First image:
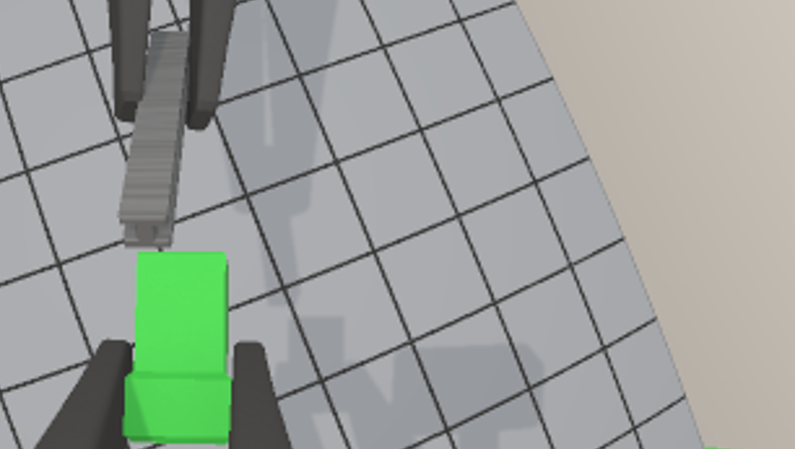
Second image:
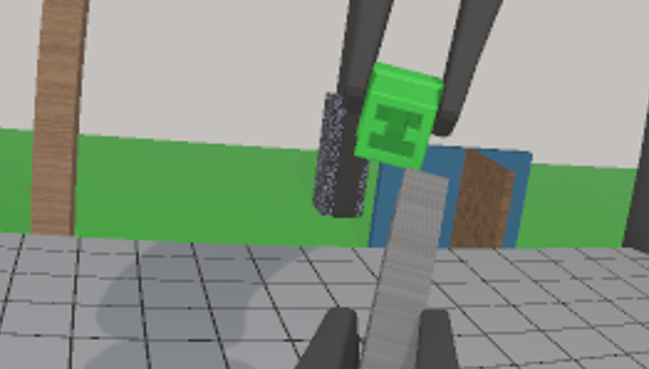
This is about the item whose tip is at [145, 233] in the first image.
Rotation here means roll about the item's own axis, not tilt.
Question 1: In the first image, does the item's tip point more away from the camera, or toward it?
toward

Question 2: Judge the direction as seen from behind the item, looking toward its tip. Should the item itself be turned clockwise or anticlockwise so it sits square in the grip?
anticlockwise
